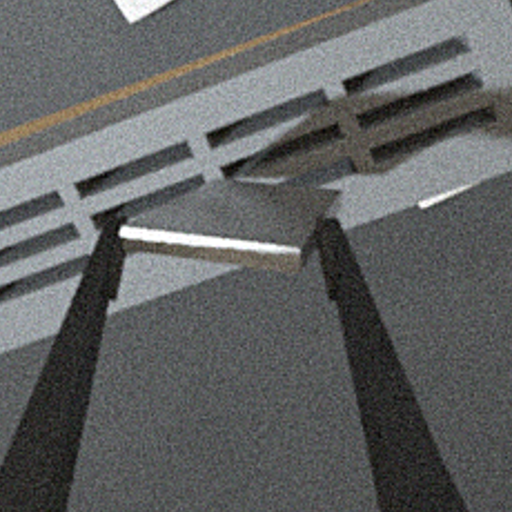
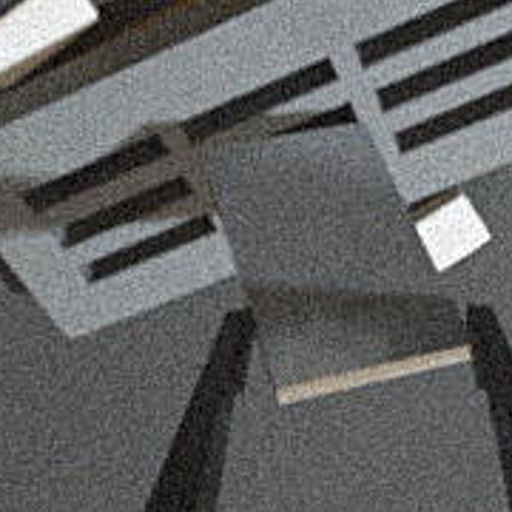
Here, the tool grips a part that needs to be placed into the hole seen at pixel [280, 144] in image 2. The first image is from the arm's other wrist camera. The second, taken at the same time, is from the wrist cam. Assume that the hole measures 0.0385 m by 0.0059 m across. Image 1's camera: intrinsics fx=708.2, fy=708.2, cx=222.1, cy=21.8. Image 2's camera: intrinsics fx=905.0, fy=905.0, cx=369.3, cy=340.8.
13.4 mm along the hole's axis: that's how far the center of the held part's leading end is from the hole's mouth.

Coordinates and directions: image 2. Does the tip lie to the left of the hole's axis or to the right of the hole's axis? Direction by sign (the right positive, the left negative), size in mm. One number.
+1.0
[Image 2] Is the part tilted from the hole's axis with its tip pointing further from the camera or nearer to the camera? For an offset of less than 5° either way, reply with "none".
nearer
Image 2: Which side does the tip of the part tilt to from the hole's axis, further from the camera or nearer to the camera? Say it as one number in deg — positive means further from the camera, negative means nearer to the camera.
-14.0
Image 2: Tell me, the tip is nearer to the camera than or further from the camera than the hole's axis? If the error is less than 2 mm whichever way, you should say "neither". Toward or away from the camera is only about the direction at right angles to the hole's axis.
nearer
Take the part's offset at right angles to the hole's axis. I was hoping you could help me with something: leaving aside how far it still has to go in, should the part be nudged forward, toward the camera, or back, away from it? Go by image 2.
back
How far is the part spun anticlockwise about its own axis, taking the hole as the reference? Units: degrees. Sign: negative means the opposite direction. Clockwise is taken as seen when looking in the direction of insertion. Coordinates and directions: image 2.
-22.7
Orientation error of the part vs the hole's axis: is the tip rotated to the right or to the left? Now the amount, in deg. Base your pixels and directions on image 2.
left, 15.9°
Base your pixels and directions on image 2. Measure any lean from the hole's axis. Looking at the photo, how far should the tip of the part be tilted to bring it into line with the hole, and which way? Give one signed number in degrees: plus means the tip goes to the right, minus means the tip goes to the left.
15.9°
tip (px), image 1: [277, 192]
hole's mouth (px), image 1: [281, 153]
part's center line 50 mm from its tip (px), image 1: [229, 231]
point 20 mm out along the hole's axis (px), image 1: [284, 181]
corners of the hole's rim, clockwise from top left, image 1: [219, 167], [337, 122], [344, 139], [227, 183]
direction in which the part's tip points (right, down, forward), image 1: [0.29, 0.06, 0.96]
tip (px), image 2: [284, 143]
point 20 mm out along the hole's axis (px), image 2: [279, 182]
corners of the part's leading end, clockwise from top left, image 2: [200, 149], [364, 121], [364, 138], [203, 166]
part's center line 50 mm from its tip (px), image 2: [350, 307]
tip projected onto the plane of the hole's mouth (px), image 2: [285, 119]
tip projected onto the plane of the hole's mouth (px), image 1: [276, 172]
